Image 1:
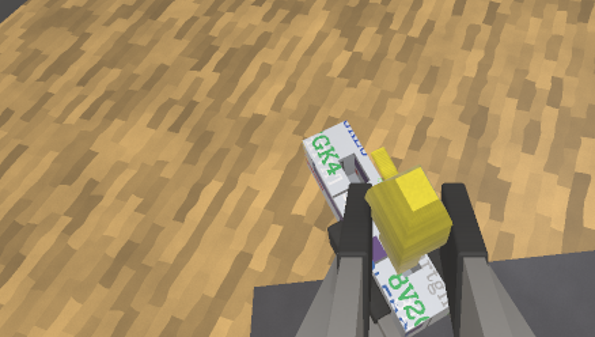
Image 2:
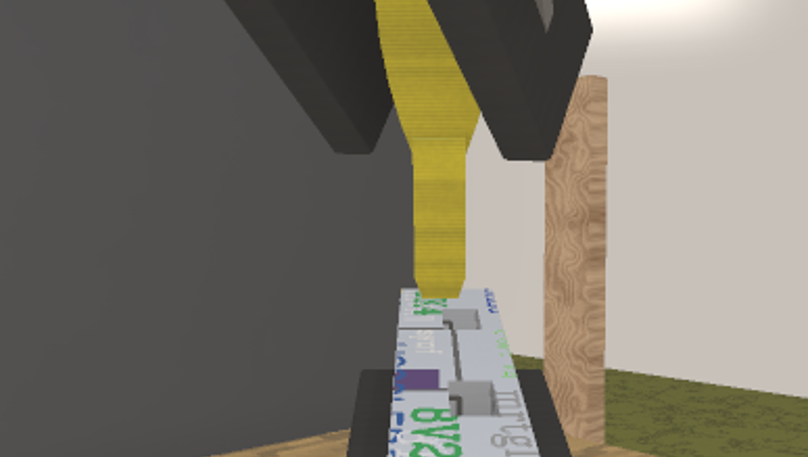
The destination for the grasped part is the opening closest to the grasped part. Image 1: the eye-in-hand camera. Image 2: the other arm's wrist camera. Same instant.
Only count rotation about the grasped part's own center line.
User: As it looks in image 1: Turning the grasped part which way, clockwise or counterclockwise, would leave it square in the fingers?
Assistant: clockwise
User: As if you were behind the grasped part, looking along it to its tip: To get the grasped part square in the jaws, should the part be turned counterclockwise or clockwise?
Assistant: clockwise
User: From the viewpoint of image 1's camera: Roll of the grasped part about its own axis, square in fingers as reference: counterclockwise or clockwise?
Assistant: counterclockwise
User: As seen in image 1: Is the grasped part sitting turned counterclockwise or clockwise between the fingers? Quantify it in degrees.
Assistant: 27.5° counterclockwise
